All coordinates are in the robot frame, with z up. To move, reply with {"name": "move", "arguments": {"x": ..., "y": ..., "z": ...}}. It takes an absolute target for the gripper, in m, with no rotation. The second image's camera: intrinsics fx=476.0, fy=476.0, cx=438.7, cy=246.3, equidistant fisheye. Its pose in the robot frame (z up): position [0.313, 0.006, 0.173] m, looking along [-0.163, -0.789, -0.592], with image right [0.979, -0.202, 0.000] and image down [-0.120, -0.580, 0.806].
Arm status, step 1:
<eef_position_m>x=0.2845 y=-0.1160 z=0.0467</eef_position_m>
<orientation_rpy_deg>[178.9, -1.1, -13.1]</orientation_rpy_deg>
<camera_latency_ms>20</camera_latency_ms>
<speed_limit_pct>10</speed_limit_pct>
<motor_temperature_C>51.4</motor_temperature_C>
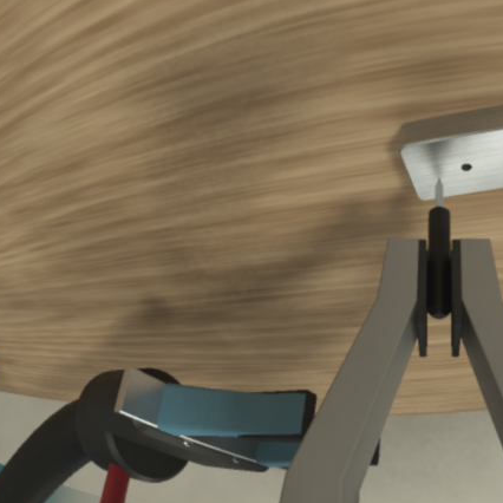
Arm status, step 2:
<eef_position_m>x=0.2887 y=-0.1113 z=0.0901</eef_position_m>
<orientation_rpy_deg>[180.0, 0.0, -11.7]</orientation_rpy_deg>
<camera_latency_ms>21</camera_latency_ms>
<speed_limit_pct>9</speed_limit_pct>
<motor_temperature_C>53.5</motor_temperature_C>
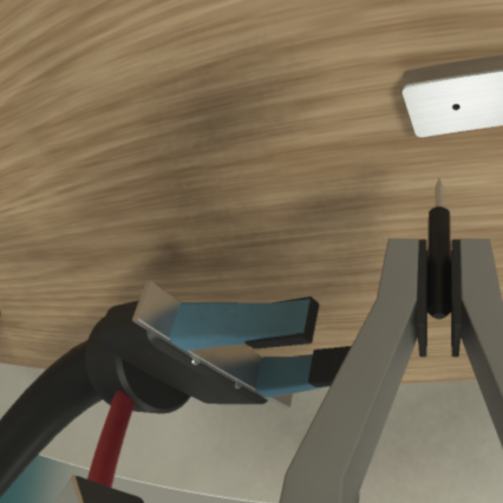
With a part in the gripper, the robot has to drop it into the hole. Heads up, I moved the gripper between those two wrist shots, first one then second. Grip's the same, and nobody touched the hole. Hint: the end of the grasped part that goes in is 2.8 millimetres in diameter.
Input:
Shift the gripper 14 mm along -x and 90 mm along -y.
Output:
{"name": "move", "arguments": {"x": 0.2747, "y": -0.2013, "z": 0.0901}}
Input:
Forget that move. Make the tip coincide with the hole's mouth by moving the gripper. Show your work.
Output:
Now at x=0.2887 y=-0.1113 z=0.0901
Move by x=0.0066 y=-0.0028 z=-0.0435
x: 0.2887 + 0.0066 = 0.2953
y: -0.1113 - 0.0028 = -0.1141
z: 0.0901 - 0.0435 = 0.0466
=> {"name": "move", "arguments": {"x": 0.2953, "y": -0.1141, "z": 0.0466}}
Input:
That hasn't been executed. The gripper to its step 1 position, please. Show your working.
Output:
Now at x=0.2887 y=-0.1113 z=0.0901
Move by x=-0.0042 y=-0.0047 z=-0.0434
x: 0.2887 - 0.0042 = 0.2845
y: -0.1113 - 0.0047 = -0.1160
z: 0.0901 - 0.0434 = 0.0467
=> {"name": "move", "arguments": {"x": 0.2845, "y": -0.1160, "z": 0.0467}}
